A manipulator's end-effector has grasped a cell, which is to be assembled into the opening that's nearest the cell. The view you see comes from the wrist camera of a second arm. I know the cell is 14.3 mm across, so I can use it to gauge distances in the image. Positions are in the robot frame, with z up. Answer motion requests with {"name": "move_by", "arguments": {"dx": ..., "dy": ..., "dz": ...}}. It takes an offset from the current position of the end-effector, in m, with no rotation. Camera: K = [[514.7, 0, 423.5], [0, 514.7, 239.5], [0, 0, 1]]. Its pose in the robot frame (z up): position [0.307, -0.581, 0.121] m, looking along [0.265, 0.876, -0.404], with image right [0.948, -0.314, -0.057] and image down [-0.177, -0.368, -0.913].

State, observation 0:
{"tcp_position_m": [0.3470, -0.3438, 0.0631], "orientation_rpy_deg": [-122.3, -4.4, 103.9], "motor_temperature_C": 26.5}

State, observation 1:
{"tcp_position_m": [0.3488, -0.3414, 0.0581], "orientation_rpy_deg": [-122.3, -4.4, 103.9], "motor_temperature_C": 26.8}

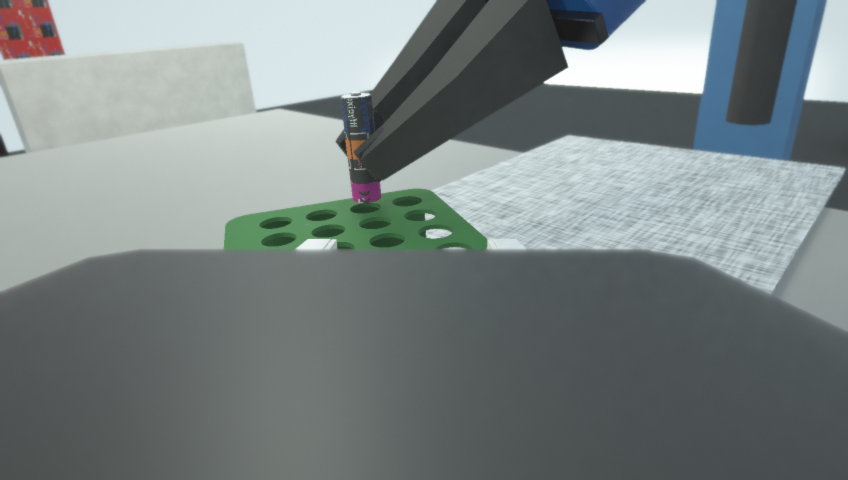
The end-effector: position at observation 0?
[0.3470, -0.3438, 0.0631]
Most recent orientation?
[-122.3, -4.4, 103.9]
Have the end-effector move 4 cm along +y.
{"name": "move_by", "arguments": {"dx": 0.0000, "dy": 0.0400, "dz": 0.0000}}
